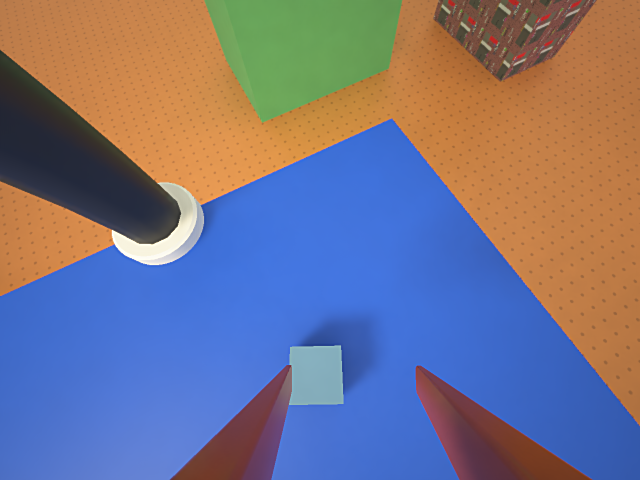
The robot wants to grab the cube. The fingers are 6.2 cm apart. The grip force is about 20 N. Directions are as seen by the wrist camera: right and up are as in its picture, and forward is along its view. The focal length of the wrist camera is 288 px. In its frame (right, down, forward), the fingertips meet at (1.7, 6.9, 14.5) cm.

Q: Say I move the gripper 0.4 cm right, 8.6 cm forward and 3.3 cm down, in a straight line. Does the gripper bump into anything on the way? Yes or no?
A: Yes

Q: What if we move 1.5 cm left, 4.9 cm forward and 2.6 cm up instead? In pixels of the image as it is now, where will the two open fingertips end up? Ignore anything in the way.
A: (276, 304) and (368, 304)

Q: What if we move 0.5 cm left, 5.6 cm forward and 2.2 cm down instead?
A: (292, 370) and (381, 371)

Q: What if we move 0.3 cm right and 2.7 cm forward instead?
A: (301, 355) and (405, 356)

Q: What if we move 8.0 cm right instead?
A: (449, 377) and (575, 378)

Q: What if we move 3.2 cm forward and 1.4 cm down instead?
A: (297, 374) and (398, 375)

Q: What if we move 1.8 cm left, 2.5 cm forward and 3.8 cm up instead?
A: (265, 293) and (370, 293)

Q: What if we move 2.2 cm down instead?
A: (292, 420) and (415, 422)

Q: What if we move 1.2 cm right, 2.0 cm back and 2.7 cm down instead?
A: (315, 462) and (459, 465)
